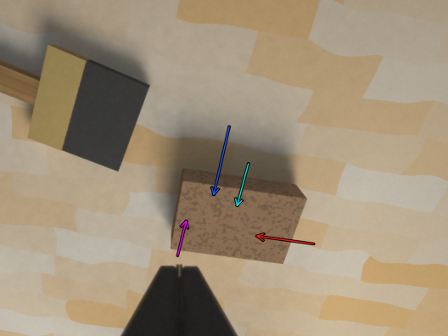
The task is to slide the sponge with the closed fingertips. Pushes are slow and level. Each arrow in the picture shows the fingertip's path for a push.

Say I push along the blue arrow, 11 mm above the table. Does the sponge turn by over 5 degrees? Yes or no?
Yes

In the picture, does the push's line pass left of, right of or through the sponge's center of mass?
Left of it

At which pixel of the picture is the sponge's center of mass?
(233, 216)

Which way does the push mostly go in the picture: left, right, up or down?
down

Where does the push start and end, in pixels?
From (229, 126) to (213, 194)
